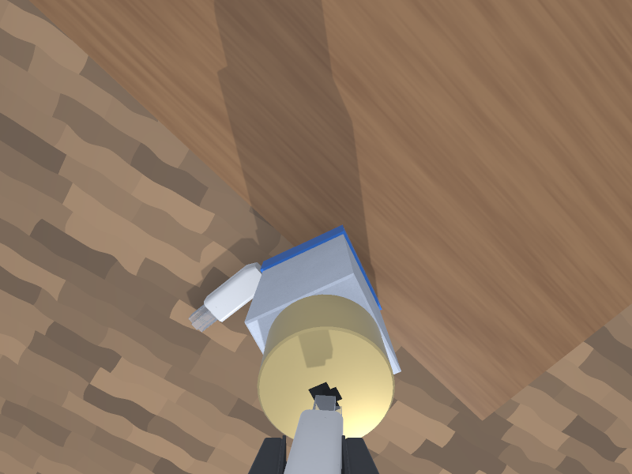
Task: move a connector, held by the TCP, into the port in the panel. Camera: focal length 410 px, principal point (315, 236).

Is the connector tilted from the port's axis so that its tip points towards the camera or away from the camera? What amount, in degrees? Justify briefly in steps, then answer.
If it were straight, the connector would be seen about 38° from end-on
It's seen about 27° from end-on
Its rear end leans 38 - 27 = 11° towards the camera, so its tip points away from the camera
So: Away, 11°

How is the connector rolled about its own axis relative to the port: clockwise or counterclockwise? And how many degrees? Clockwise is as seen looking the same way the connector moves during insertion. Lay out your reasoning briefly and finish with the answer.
Across its tip, its midline runs from (312, 411) to (338, 412)
Matched to the port, that would run from (313, 416) to (337, 407)
So it's rolled about 26° clockwise
So: Clockwise, 26°

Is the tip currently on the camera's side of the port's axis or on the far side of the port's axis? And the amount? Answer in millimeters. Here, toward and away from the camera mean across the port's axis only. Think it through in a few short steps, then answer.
Tip at (325, 412), port at (324, 399)
Gap along the axis ≈ 10.3 mm
Pushed straight in, it lands at (324, 392)
Its miss has a component of 6.1 px towards the camera
Scale that way ≈ 2.41 px/mm
Offset = 6.1 / 2.41 = 2.5 mm
So: Camera's side, 2.5 mm
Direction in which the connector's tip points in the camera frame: [0.11, -0.06, 0.99]
